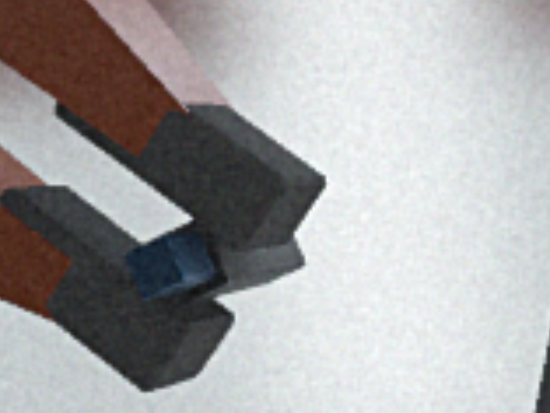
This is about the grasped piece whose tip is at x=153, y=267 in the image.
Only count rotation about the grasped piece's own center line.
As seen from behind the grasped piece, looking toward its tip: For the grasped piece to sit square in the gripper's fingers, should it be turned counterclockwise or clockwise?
Clockwise
